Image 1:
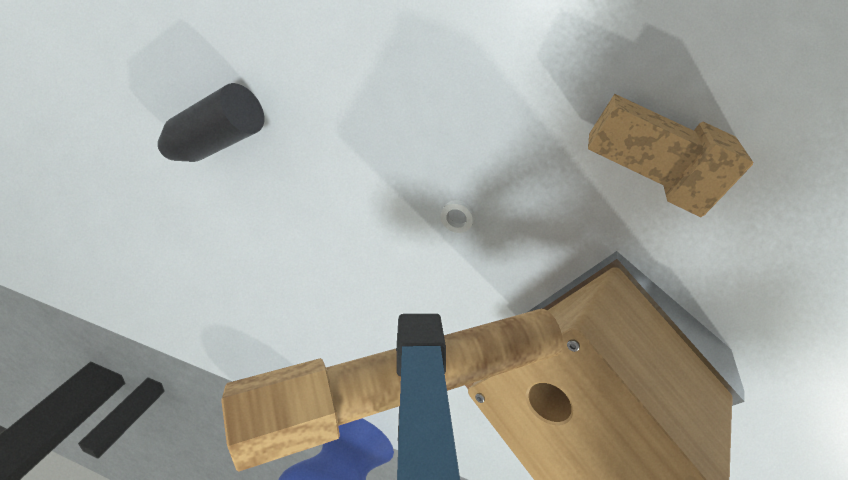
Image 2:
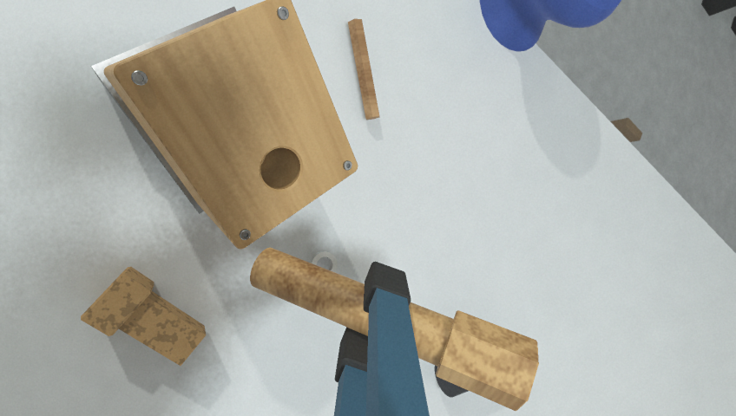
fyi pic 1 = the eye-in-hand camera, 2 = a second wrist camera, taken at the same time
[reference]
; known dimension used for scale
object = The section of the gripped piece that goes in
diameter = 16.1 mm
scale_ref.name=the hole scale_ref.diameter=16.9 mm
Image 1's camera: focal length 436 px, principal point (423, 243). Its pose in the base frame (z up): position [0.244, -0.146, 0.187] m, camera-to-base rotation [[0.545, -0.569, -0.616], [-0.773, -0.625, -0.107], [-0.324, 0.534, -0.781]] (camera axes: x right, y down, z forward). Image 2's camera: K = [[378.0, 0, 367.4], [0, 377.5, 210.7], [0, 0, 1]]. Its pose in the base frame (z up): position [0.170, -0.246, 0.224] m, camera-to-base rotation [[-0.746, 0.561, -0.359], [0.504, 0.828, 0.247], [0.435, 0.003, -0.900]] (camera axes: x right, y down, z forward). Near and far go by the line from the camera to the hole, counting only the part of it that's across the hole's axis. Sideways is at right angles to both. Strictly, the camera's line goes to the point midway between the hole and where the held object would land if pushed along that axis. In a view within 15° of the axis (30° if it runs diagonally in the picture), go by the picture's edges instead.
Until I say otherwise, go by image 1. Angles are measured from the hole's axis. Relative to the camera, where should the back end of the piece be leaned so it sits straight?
Toward the camera
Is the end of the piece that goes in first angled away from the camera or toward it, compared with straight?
toward
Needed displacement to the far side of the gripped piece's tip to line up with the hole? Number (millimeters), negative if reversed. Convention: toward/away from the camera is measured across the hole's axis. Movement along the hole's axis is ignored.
35
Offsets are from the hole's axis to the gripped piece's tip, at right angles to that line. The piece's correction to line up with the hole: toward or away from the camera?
Away
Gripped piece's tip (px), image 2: (263, 267)
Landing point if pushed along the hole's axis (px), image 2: (253, 256)
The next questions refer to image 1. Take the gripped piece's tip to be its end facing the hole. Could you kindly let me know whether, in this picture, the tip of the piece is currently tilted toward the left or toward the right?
The tip is tilted toward the right.
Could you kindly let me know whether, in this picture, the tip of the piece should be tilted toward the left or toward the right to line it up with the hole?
The tip should be tilted toward the left.
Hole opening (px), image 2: (282, 169)
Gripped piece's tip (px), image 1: (547, 332)
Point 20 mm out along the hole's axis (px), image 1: (528, 436)
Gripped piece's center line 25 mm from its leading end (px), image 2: (320, 290)
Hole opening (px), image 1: (548, 403)
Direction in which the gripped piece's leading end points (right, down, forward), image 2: [-0.91, -0.30, 0.28]
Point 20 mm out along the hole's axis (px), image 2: (304, 180)
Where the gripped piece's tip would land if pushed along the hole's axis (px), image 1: (558, 318)
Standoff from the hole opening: 11 mm
